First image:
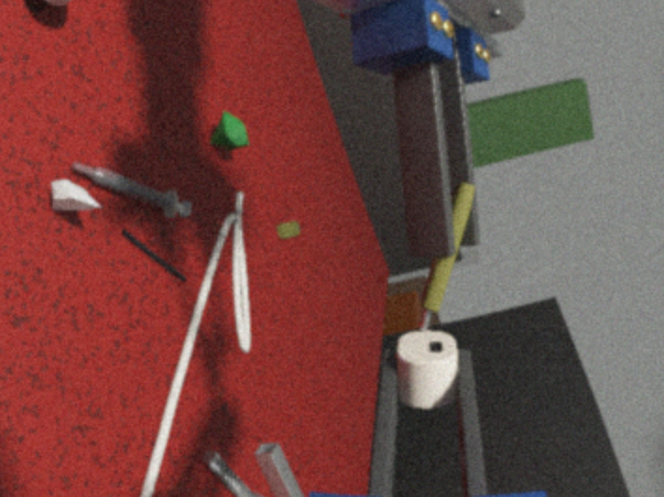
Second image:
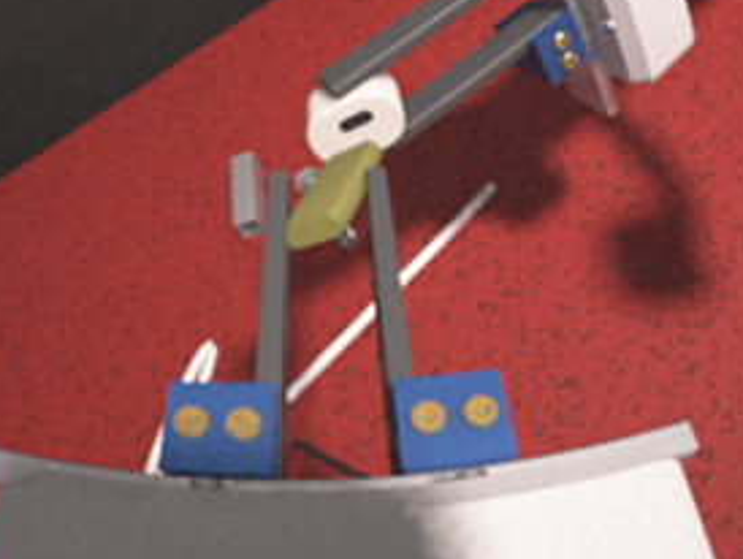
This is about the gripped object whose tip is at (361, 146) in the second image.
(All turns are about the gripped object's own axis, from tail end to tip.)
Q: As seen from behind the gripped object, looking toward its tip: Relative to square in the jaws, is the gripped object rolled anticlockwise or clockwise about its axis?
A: Anticlockwise
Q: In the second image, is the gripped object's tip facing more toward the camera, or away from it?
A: Away
